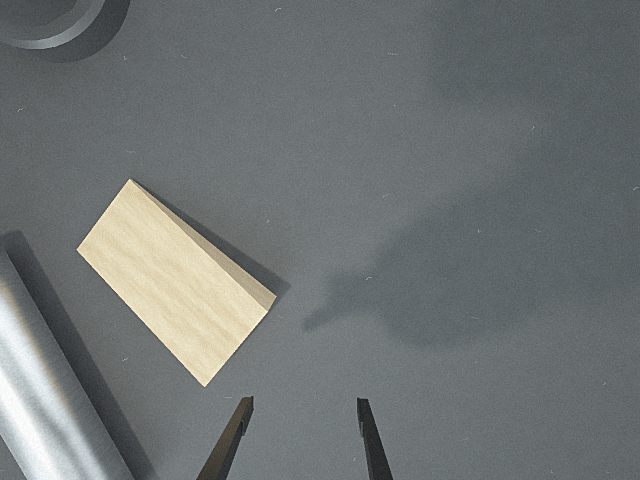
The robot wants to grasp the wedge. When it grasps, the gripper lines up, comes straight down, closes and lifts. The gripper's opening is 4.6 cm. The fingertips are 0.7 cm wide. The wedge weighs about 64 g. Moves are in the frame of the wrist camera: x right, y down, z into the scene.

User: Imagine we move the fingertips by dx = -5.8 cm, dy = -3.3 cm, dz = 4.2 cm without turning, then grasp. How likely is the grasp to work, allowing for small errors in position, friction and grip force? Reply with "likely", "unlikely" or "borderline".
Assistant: unlikely

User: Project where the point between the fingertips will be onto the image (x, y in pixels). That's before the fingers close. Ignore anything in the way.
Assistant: (207, 308)

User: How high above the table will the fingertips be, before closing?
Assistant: 1.9 cm

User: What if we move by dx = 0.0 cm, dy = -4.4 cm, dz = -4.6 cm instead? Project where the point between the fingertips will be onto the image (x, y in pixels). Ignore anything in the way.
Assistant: (298, 334)

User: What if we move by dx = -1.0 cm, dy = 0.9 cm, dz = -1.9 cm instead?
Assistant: (276, 452)
